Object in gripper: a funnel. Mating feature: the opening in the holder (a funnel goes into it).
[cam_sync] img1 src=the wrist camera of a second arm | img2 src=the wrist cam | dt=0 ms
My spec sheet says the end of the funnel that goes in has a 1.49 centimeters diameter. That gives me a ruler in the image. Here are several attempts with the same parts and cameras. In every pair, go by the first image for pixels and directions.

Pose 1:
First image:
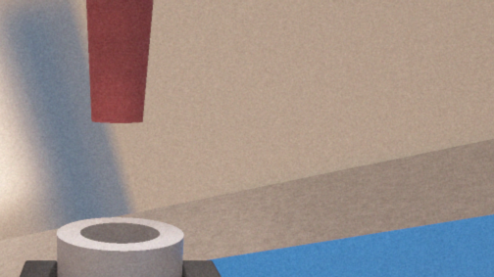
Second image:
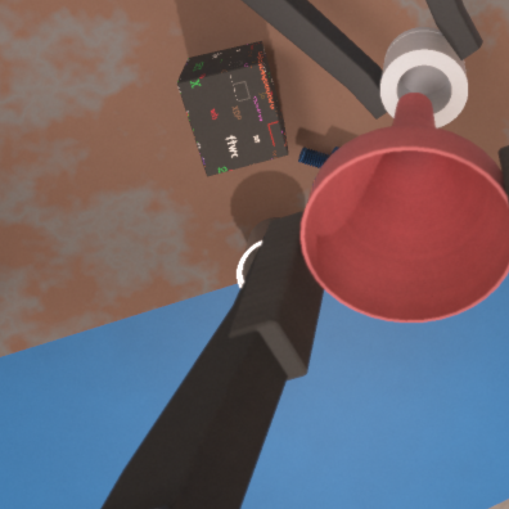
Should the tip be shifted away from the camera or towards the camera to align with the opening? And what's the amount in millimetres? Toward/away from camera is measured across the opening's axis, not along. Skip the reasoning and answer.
7 mm away
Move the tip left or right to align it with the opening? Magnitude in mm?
1 mm right

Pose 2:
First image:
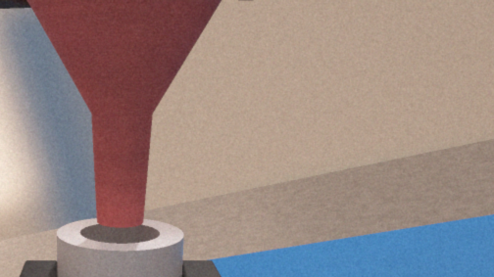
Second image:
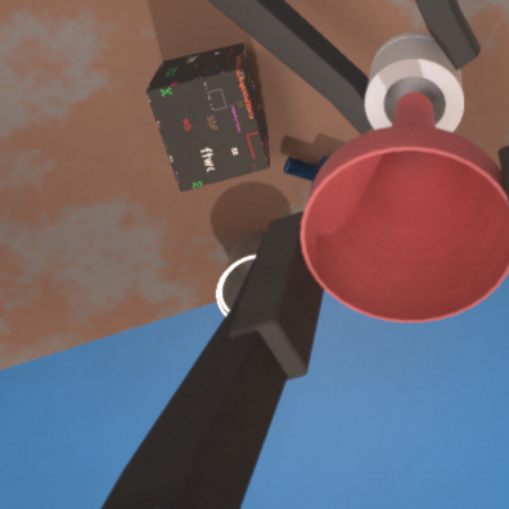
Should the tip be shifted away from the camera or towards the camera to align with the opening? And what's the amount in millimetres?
0 mm
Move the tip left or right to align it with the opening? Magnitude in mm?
0 mm

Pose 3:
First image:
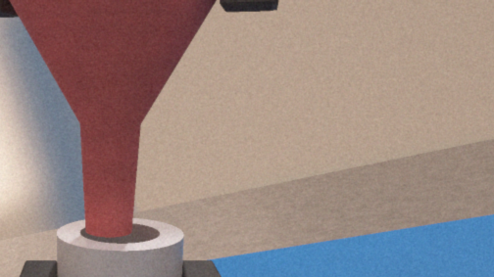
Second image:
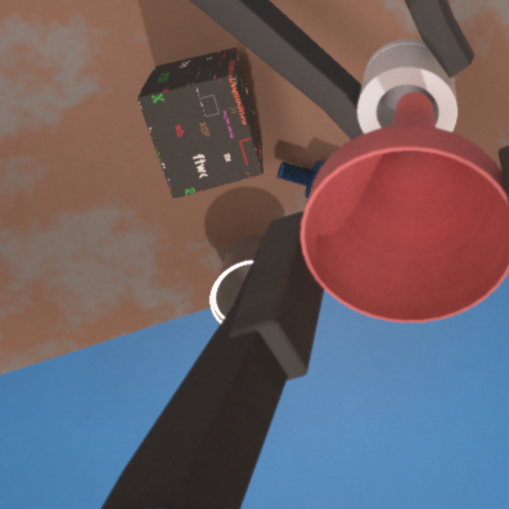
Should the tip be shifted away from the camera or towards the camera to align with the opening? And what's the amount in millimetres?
0 mm
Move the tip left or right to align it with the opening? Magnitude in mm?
3 mm right
